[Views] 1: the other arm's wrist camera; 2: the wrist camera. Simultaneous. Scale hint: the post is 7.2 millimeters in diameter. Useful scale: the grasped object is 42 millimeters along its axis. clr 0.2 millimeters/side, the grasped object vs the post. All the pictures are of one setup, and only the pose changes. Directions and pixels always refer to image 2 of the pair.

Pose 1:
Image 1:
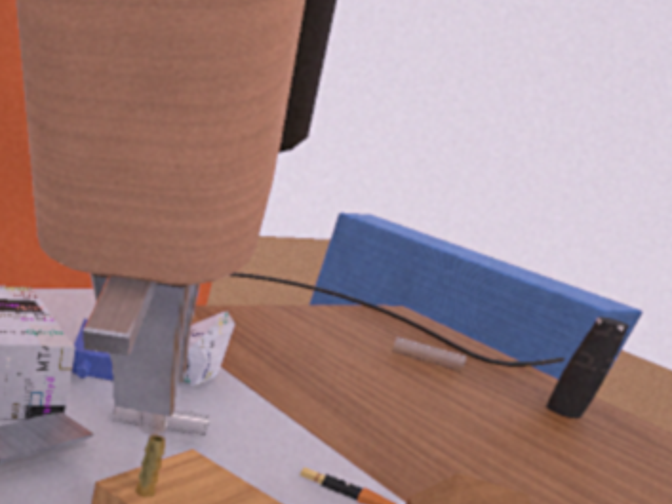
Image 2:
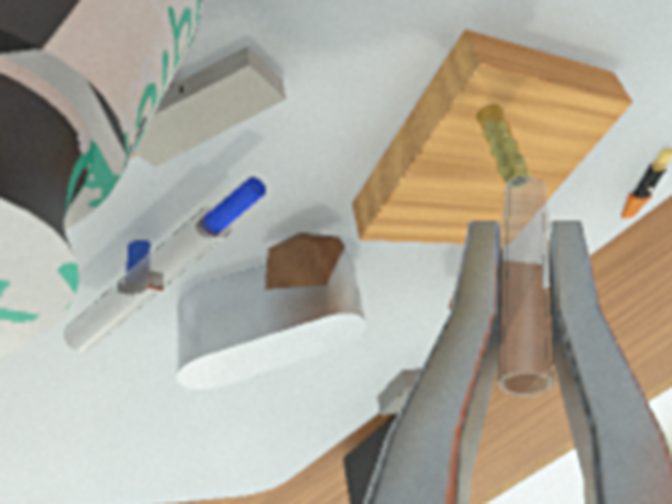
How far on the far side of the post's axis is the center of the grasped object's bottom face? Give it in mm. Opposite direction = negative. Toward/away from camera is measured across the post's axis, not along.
-2.6
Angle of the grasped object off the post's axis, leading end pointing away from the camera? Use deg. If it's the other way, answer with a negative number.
10

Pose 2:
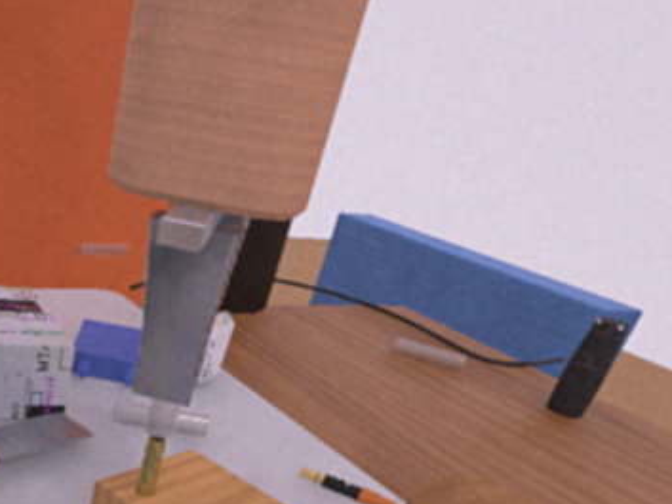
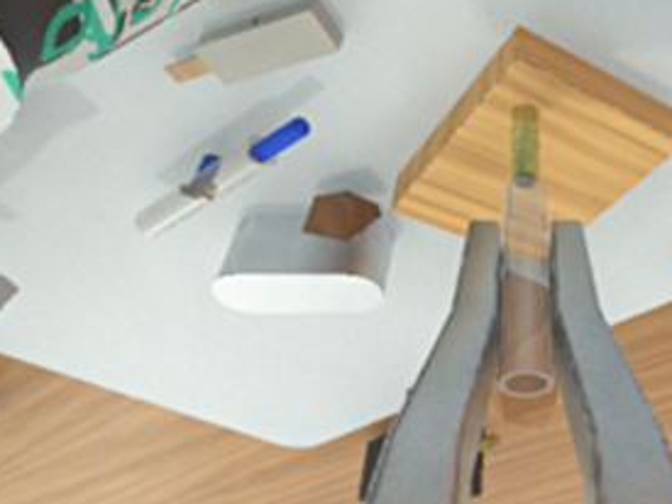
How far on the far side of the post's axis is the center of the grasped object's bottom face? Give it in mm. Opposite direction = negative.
0.0
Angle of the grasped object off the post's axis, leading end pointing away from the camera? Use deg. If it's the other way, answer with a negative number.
0
